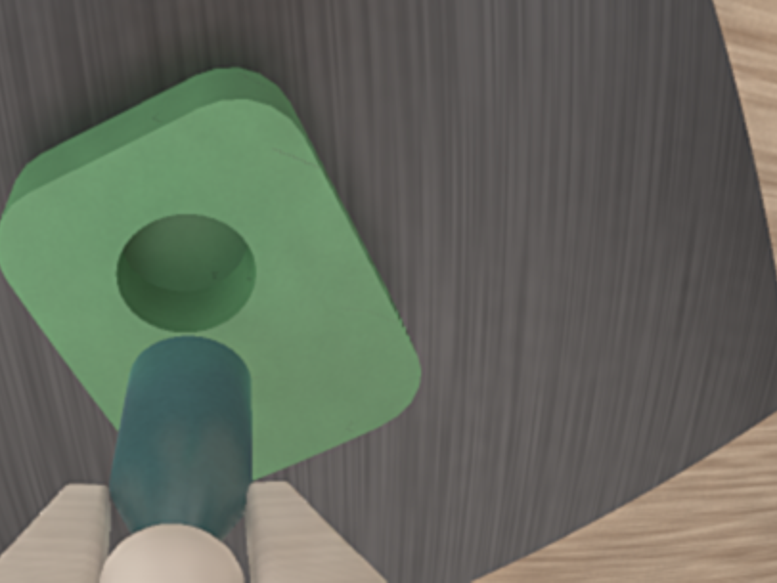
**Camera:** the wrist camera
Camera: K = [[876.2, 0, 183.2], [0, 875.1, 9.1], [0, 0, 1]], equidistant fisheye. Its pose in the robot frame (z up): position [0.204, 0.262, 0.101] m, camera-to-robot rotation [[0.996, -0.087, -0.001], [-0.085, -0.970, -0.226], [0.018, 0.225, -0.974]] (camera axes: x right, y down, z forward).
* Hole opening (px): (186, 275)
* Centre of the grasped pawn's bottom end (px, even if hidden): (190, 382)
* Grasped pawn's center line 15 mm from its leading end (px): (182, 475)
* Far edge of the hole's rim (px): (188, 332)
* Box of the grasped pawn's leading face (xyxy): [134, 336, 246, 423]
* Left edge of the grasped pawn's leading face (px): (133, 381)
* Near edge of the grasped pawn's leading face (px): (188, 336)
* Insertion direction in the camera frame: [-0.02, -0.23, 0.97]
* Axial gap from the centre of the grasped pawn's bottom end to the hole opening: 12.4 mm
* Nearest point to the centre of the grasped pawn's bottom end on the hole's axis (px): (188, 335)
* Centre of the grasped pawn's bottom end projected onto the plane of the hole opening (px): (187, 320)

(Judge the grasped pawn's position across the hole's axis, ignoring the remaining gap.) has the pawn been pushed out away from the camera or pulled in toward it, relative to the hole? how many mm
pushed out away from the camera, 6.3 mm

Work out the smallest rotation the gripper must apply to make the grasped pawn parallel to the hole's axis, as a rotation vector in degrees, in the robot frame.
[0, 4, 0]

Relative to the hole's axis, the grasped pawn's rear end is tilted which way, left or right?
Left

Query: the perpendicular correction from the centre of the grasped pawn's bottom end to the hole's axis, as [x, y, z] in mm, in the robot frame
[0.4, 6.3, 0.0]
